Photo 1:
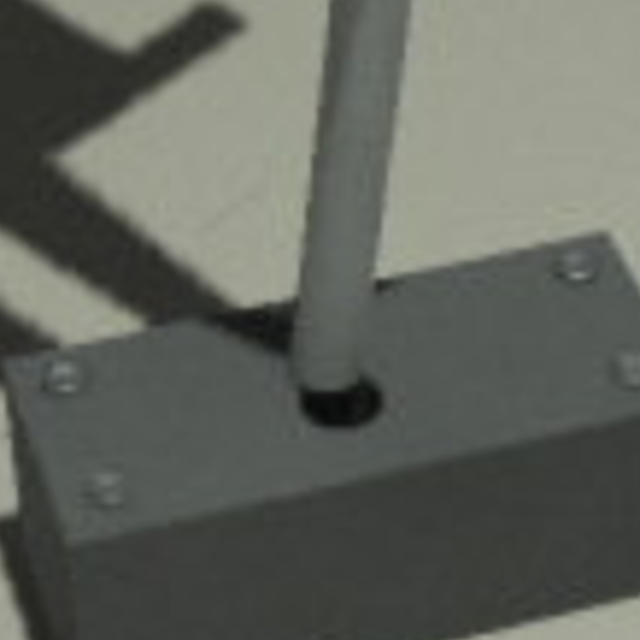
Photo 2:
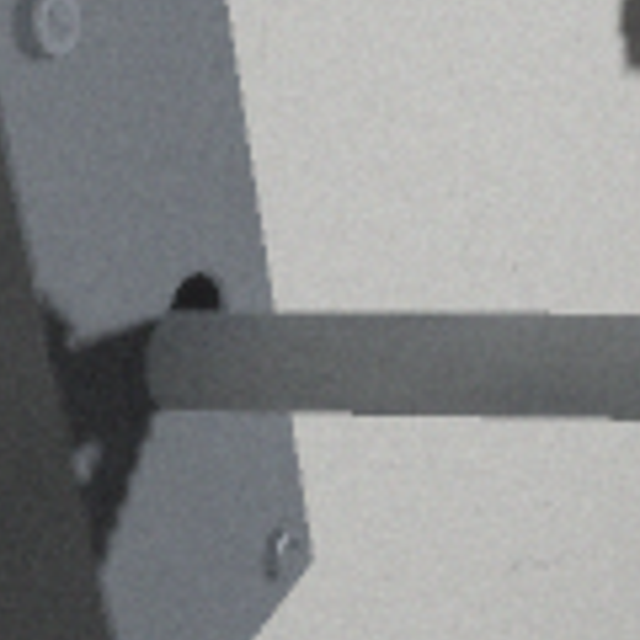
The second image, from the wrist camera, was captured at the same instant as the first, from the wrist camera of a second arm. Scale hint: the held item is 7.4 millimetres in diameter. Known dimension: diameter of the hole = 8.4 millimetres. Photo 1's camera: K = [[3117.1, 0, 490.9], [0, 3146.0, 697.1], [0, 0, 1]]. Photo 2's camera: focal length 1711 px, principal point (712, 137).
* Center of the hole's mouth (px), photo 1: (341, 398)
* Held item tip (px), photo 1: (325, 366)
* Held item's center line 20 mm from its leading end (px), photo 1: (344, 213)
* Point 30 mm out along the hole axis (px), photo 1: (336, 160)
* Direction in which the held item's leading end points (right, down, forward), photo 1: [-0.13, 0.66, 0.74]
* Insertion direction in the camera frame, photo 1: [-0.02, 0.67, 0.75]
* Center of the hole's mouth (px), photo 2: (197, 327)
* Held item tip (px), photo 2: (173, 361)
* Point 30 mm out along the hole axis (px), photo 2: (561, 375)
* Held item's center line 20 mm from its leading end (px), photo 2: (418, 364)
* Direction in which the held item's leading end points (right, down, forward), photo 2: [-0.96, 0.02, 0.26]
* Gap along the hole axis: 0.6 mm
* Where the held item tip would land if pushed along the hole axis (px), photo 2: (167, 360)
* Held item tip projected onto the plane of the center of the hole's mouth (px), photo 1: (325, 370)
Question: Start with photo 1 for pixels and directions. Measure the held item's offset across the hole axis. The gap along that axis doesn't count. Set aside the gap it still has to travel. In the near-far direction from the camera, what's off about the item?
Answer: It's too far from the camera.
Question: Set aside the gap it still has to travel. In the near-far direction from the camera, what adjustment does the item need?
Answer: Move it nearer the camera.
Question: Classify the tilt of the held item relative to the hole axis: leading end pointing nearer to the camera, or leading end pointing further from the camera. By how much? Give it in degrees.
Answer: 1° further
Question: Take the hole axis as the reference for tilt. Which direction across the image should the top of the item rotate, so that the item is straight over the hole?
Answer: Left
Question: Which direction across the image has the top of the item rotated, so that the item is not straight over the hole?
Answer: Right
